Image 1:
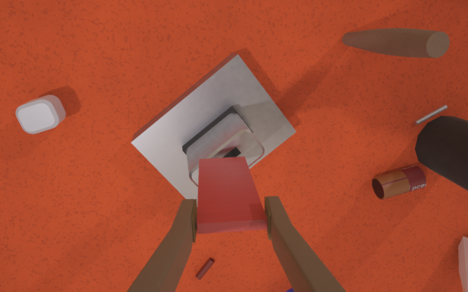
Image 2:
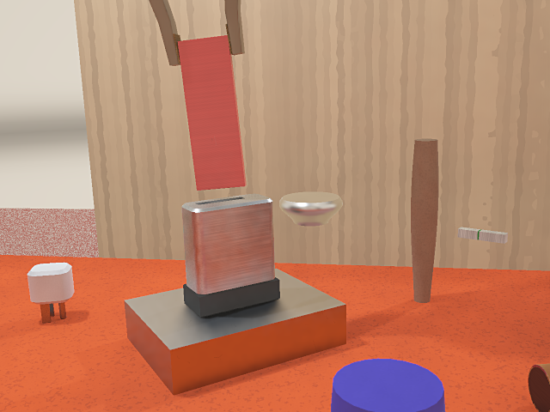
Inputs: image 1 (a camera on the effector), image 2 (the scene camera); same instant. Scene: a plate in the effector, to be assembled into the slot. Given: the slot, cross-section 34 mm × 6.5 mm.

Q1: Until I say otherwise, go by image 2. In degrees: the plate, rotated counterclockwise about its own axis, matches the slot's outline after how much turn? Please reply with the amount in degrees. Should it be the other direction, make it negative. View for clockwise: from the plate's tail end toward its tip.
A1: 36
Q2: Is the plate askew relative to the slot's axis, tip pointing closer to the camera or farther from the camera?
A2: Closer
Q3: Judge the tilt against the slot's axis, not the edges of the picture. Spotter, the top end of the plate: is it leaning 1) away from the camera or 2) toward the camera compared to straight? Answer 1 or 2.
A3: 1
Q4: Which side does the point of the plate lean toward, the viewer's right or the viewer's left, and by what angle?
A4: The viewer's right, 4°
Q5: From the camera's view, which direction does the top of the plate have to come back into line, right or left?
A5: Right
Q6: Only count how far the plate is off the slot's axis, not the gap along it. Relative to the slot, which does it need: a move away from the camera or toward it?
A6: toward
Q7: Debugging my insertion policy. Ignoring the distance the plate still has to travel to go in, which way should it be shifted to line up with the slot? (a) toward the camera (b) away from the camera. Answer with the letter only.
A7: a
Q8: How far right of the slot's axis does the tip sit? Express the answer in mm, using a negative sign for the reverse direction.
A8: 1.2
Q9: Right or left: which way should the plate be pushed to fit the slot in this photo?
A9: It should be pushed to the left.
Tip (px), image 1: (222, 161)
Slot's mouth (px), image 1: (220, 164)
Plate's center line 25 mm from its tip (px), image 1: (224, 173)
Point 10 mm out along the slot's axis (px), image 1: (222, 169)
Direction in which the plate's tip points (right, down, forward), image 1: [-0.08, -0.28, 0.96]
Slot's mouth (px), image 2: (220, 200)
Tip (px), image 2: (221, 188)
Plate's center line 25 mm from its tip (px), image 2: (217, 150)
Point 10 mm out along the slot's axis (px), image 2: (219, 185)
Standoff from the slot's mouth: 7.6 mm
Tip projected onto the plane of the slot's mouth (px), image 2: (222, 199)
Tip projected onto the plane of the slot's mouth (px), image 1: (220, 157)
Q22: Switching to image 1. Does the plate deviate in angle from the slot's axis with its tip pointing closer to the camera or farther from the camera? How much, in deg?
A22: 3 degrees farther
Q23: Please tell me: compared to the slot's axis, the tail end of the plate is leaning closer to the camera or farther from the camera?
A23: Closer
